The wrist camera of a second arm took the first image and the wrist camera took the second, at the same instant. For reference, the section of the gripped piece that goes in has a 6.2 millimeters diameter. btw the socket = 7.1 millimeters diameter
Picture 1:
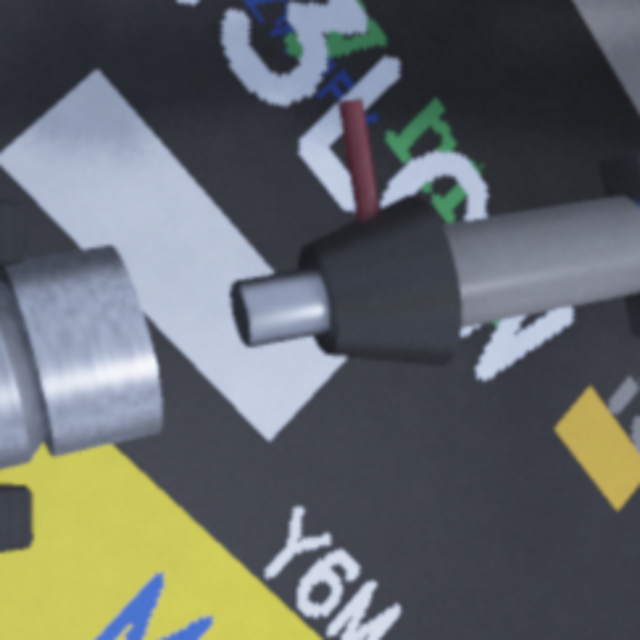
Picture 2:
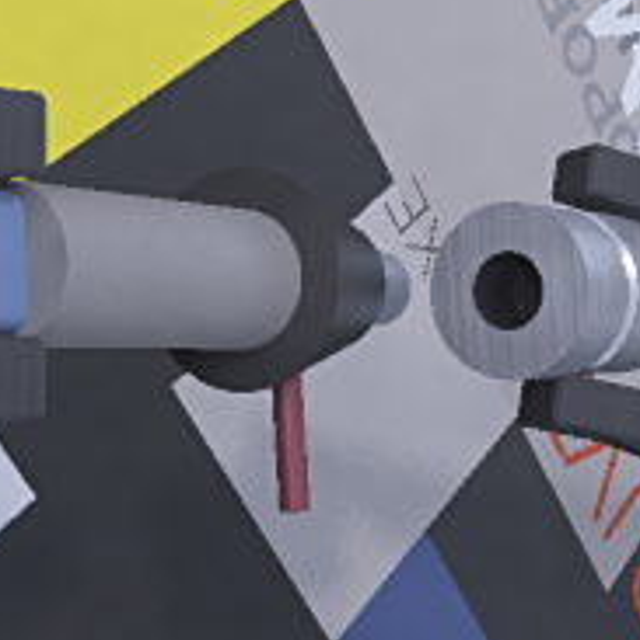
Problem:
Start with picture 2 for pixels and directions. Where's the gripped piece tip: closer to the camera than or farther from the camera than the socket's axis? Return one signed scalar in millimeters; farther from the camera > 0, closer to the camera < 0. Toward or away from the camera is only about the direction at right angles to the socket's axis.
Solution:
6
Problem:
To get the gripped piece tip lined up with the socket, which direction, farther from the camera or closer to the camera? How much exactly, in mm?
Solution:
closer, 6 mm
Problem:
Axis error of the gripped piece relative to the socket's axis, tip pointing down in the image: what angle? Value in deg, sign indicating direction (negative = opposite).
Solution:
1
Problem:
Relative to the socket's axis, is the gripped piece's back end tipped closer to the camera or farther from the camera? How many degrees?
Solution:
0°
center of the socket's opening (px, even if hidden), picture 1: [132, 339]
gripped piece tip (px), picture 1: [240, 314]
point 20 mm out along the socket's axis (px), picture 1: [361, 293]
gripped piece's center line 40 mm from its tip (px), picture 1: [617, 246]
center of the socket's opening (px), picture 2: [508, 290]
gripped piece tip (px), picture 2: [380, 288]
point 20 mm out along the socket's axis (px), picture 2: [380, 286]
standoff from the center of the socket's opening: 11 mm
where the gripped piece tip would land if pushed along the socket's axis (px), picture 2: [446, 290]
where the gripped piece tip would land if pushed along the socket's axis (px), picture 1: [120, 338]
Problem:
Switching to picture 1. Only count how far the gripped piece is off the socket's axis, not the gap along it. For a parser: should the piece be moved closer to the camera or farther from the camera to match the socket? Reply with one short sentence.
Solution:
It should be moved closer to the camera.
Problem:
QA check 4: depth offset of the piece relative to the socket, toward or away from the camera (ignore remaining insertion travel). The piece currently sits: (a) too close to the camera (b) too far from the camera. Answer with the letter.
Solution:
b
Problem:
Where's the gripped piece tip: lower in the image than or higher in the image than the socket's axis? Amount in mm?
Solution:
0 mm
